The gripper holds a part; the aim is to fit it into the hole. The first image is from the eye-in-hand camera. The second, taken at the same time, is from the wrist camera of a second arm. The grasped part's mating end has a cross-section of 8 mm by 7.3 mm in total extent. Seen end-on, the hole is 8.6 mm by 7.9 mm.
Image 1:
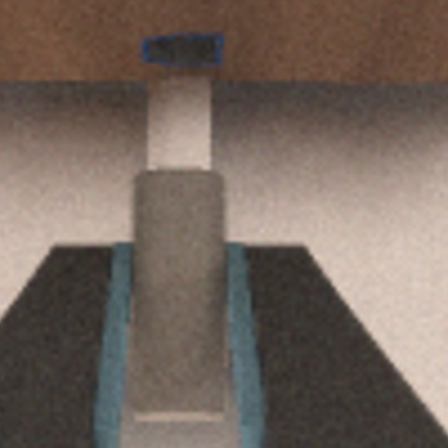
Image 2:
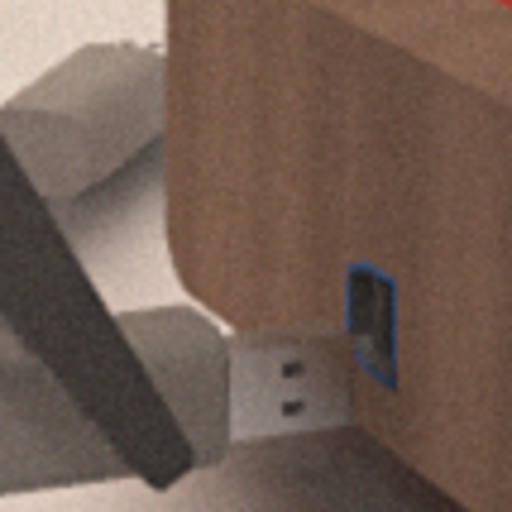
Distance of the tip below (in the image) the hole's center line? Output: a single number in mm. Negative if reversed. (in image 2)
3.5
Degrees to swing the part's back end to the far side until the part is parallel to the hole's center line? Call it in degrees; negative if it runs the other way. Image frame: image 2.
0
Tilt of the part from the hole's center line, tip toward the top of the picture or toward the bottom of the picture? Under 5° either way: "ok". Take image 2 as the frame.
ok
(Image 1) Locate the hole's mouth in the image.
(181, 50)
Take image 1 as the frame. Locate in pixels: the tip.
(179, 86)
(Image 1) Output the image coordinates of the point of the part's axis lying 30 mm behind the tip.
(179, 336)
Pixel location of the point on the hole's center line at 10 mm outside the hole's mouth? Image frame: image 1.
(181, 131)
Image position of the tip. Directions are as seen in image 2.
(335, 366)
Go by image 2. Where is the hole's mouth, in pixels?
(371, 319)
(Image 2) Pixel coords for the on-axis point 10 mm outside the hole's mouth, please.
(262, 334)
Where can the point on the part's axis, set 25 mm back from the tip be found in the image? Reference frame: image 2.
(62, 403)
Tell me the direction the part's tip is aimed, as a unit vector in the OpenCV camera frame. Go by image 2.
[0.98, -0.12, 0.18]
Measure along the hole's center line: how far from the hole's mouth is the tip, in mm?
3.1 mm
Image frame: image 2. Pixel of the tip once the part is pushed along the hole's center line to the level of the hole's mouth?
(368, 361)
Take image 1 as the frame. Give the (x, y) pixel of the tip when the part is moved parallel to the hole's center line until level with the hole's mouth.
(179, 61)
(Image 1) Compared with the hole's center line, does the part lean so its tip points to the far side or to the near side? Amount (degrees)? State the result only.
0°
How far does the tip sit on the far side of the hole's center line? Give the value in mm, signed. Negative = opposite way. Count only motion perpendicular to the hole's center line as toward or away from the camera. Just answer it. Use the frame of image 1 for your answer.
3.9
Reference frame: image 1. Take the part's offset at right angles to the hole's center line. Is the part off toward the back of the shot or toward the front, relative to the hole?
Toward the back
